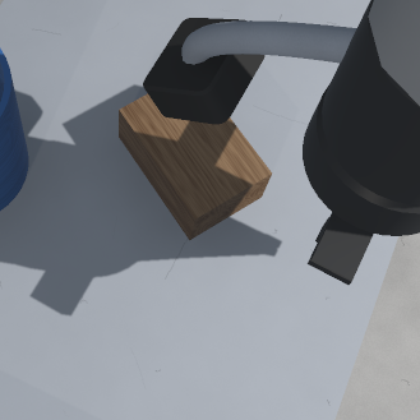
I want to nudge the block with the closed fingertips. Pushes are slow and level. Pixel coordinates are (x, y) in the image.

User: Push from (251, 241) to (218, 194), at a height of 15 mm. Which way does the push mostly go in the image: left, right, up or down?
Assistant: up

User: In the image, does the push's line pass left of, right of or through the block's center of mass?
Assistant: Through it

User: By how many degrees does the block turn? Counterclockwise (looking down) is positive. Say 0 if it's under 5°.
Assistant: 0
